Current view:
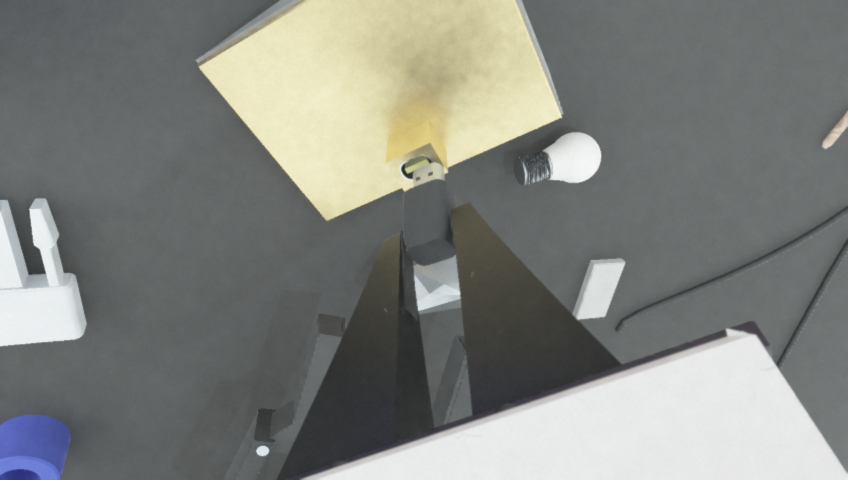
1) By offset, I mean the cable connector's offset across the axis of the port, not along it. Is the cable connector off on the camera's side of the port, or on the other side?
the other side

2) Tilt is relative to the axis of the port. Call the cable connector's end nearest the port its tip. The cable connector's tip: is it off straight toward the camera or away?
Toward, by 11°.

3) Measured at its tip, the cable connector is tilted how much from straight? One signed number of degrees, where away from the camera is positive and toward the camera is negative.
-11°

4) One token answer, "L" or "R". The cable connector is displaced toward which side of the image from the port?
R
